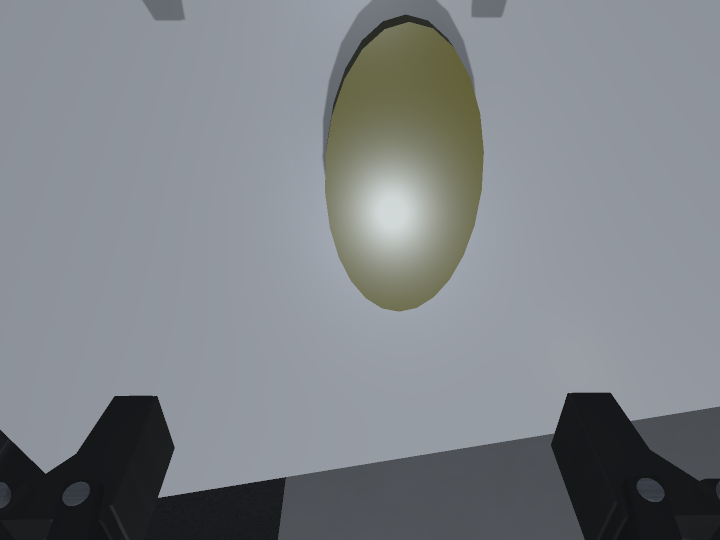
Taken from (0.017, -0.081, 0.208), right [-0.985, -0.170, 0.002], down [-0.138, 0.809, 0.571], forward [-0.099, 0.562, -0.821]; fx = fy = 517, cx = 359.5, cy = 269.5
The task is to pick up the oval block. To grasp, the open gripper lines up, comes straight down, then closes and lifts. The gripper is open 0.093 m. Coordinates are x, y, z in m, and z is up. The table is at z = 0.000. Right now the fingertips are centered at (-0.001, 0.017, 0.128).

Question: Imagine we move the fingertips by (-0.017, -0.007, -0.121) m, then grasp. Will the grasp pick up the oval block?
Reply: Yes
